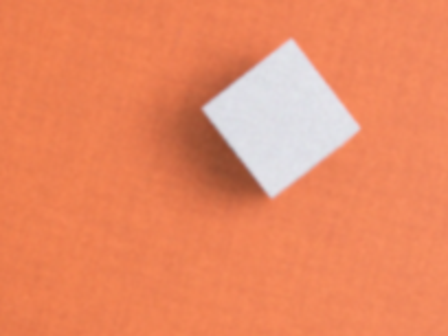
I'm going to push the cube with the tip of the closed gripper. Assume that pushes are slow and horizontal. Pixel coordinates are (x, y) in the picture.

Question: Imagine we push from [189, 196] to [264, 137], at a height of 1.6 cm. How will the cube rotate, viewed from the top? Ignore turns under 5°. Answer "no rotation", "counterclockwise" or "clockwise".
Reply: no rotation
